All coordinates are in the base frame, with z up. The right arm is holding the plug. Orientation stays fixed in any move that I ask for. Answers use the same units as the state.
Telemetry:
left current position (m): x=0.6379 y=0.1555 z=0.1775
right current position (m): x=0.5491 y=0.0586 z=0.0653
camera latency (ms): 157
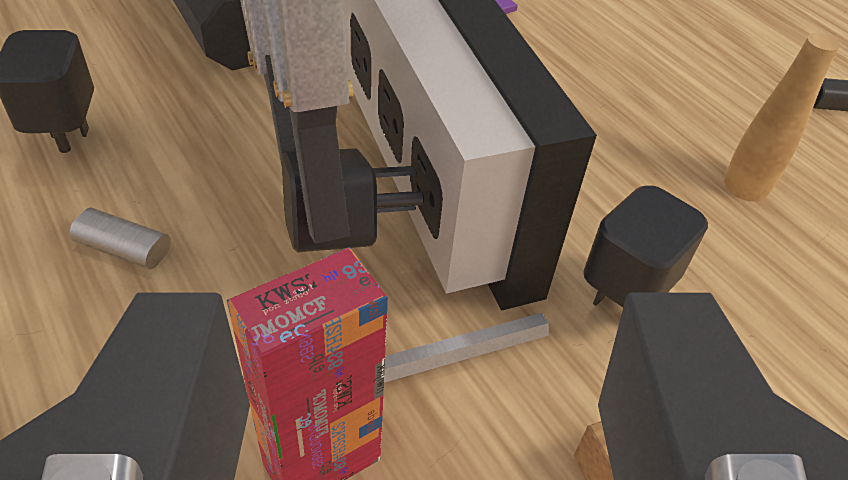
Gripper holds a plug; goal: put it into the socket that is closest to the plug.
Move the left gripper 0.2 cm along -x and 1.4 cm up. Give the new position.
x=0.6359 y=0.1555 z=0.1915
